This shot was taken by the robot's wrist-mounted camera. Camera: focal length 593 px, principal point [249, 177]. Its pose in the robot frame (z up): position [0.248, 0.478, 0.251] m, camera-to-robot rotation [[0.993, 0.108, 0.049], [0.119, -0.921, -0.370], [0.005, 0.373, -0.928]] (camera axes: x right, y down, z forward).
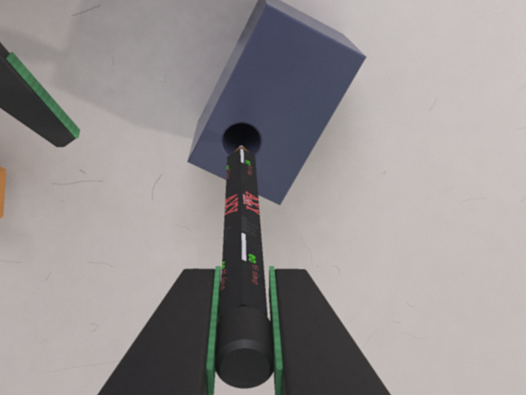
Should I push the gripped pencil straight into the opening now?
Yes. It's lined up and straight, so guide it straight in.
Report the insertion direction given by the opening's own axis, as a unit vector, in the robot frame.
[0.00, 0.00, -1.00]
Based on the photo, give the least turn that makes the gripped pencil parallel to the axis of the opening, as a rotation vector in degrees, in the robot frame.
[0, -1, 0]
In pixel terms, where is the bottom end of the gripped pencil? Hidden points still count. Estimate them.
[241, 147]
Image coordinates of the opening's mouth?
[241, 142]
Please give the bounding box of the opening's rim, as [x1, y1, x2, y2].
[222, 123, 260, 160]
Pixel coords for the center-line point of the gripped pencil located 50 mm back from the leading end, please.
[242, 206]
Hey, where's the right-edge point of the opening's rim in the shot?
[260, 142]
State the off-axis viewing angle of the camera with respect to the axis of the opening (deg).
19°
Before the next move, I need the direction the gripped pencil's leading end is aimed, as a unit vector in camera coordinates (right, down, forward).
[-0.02, -0.37, 0.93]
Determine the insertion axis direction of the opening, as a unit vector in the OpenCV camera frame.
[0.00, -0.37, 0.93]
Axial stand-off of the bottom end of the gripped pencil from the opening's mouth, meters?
0.003 m
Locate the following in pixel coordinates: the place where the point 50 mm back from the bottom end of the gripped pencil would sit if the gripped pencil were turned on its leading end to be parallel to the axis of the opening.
[240, 207]
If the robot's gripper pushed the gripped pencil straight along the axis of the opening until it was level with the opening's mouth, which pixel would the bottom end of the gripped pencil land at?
[241, 144]
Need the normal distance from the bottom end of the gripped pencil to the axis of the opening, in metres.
0.001 m
